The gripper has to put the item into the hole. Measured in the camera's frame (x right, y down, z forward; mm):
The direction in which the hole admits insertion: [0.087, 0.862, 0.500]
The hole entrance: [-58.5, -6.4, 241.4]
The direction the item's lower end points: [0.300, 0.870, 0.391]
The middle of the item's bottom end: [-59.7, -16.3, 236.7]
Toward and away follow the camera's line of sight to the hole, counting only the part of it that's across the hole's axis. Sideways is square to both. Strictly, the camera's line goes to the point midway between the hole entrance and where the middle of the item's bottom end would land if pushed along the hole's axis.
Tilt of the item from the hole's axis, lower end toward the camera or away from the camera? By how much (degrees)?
Toward, 9.4°
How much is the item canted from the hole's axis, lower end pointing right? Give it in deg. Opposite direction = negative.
10.1
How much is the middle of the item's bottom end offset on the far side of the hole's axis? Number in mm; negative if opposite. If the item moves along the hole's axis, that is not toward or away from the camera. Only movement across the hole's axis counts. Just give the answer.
0.9
